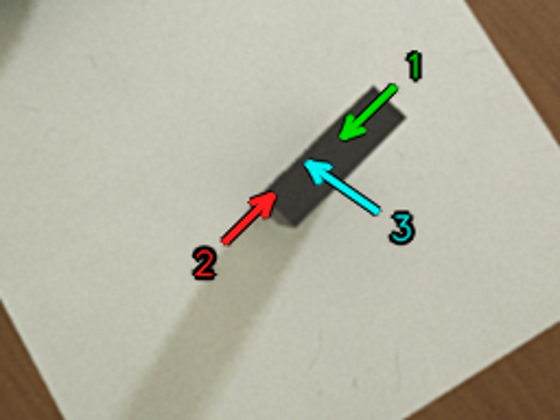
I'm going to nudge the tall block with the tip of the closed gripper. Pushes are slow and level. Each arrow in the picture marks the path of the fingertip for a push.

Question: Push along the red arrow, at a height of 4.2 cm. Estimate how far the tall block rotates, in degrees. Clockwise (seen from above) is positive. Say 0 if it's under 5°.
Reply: 0
